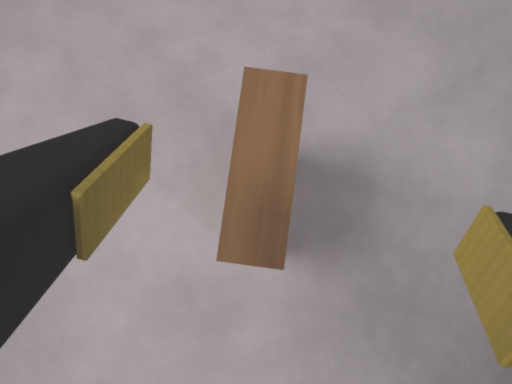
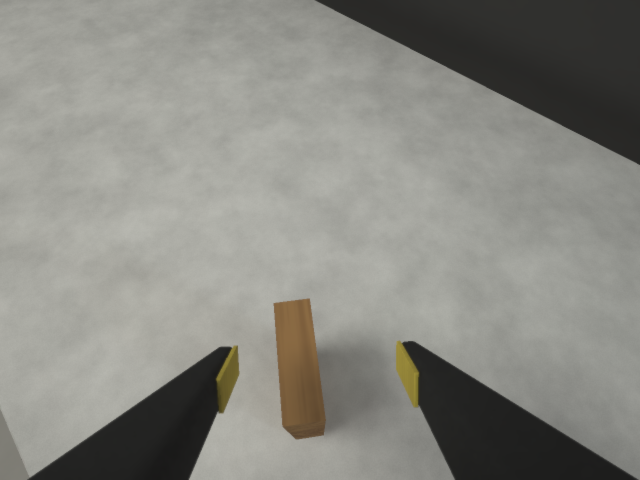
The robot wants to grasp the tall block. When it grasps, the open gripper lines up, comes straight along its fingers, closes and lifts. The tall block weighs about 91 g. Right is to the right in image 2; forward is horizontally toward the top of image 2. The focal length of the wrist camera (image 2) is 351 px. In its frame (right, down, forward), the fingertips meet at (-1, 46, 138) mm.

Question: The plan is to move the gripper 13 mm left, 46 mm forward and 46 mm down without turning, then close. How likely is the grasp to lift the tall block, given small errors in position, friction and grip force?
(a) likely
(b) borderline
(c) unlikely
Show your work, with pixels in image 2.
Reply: Open fingertips: (242, 297) and (350, 294)
Their height above the table: 116 mm
Way in: clear.
The fingers overlap it by 4 mm from their tips.
Width at the pads: 20 mm
Once gripped, the pads press on it about 5° from head-on.
Weight: about 91 g
Center of mass: (302, 378)
The pads can hold that.
Answer: a
